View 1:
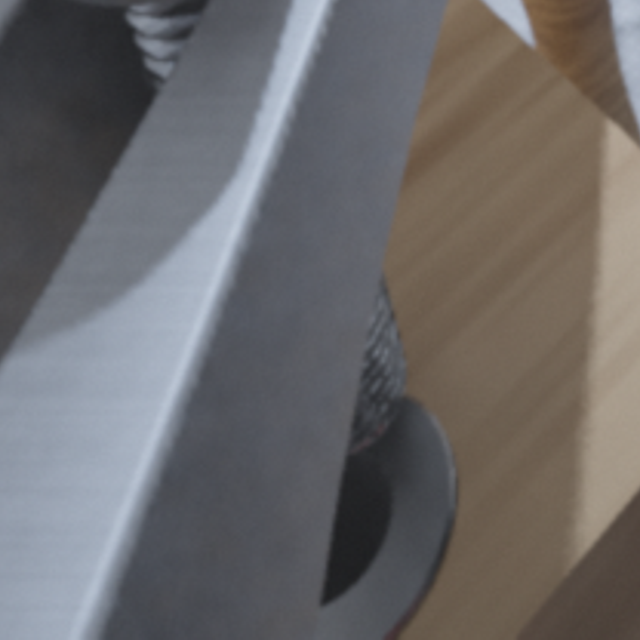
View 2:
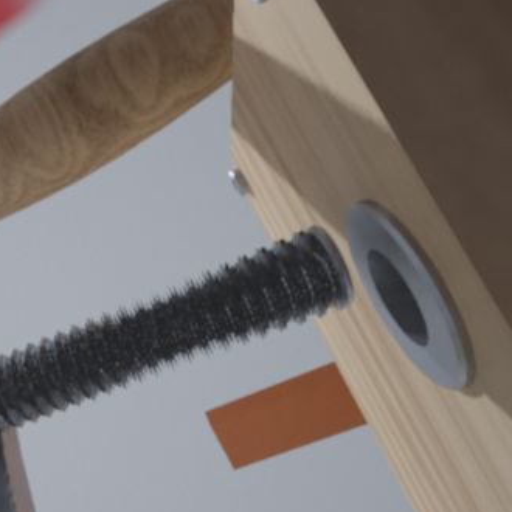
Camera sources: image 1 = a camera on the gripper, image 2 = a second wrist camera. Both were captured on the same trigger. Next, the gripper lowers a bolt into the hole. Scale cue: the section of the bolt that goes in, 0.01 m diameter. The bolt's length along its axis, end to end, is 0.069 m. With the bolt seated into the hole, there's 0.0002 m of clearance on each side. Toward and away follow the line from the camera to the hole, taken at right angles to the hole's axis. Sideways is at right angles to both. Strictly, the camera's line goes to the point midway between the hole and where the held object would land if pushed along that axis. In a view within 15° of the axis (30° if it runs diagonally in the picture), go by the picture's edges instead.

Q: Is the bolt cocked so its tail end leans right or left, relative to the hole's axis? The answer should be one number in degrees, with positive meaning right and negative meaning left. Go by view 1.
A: +3
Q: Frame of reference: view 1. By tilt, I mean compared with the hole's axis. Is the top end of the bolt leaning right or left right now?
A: Right
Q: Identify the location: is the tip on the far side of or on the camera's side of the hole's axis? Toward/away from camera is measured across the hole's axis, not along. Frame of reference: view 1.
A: Far side
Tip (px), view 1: x=345, y=393
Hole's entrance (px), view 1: x=322, y=525
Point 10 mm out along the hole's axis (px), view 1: x=290, y=470
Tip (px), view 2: x=333, y=264
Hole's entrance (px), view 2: x=396, y=297
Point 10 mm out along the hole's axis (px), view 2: x=287, y=342
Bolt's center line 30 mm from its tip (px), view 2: x=72, y=367
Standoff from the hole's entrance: 2 mm
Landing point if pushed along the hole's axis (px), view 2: x=355, y=255
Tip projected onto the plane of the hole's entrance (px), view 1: x=351, y=405
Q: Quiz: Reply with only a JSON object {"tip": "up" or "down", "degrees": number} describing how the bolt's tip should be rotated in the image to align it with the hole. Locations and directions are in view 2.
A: {"tip": "up", "degrees": 3}
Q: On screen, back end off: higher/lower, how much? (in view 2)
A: Higher, 3°
